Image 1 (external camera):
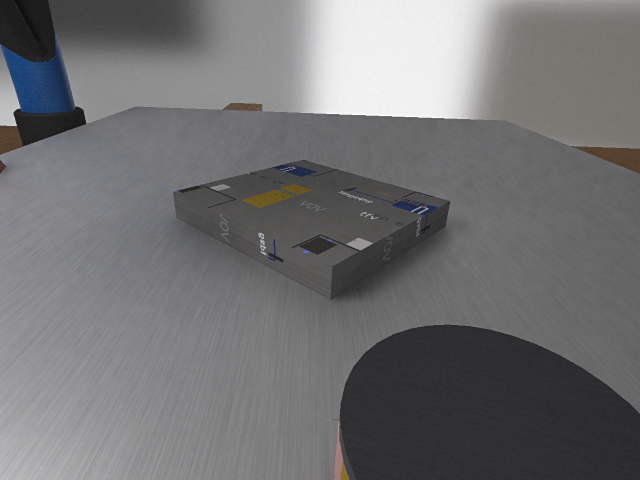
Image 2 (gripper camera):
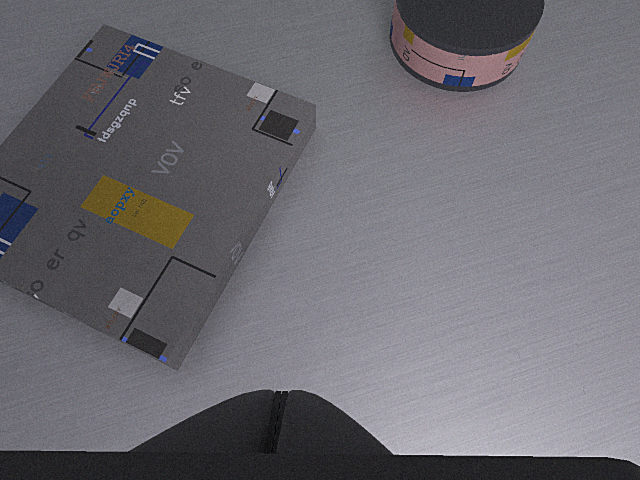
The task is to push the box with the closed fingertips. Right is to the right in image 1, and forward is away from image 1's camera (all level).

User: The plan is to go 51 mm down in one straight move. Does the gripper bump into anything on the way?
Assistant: No
